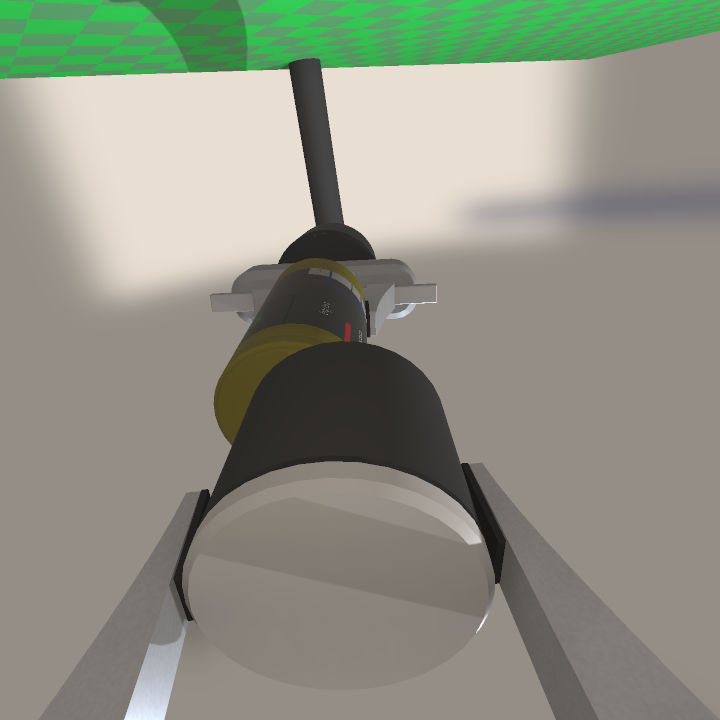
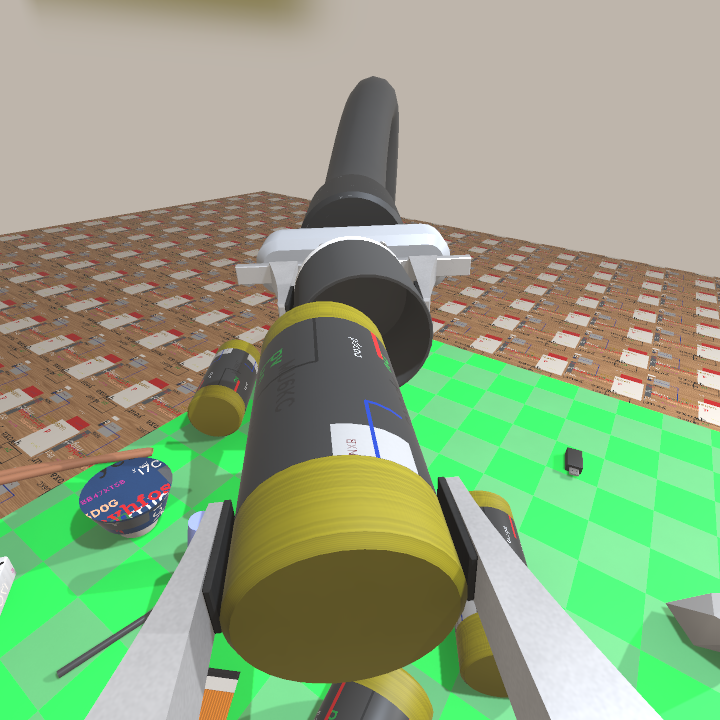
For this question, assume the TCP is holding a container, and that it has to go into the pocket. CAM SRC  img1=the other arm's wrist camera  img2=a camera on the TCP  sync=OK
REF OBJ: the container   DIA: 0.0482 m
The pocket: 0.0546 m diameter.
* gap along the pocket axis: 6.2 mm
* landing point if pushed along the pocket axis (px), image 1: (288, 427)
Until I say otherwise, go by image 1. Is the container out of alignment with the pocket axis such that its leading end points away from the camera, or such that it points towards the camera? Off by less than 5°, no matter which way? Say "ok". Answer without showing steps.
ok
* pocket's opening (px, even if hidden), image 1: (346, 430)
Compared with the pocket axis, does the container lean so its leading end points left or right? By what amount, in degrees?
0°
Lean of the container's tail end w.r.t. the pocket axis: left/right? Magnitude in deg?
0°
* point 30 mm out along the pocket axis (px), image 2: (374, 381)
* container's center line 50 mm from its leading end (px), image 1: (308, 347)
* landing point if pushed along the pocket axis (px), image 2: (322, 348)
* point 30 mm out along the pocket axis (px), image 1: (348, 380)
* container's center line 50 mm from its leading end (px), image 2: (331, 439)
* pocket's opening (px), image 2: (364, 341)
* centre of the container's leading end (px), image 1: (291, 415)
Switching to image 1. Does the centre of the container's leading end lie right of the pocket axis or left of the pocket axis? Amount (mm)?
left, 17.0 mm
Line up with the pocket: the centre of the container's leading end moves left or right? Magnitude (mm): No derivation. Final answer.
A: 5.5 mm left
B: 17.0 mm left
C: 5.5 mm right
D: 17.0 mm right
D
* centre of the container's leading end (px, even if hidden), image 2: (323, 356)
